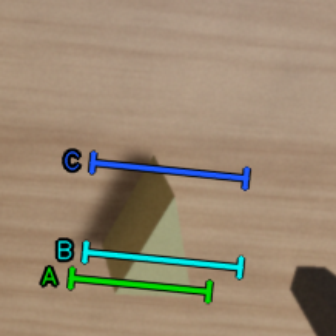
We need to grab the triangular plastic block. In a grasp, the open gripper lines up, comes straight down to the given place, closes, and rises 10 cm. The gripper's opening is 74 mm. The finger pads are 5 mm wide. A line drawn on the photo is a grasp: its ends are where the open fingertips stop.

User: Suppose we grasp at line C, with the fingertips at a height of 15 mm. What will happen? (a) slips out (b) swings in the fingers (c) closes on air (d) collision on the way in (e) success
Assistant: e
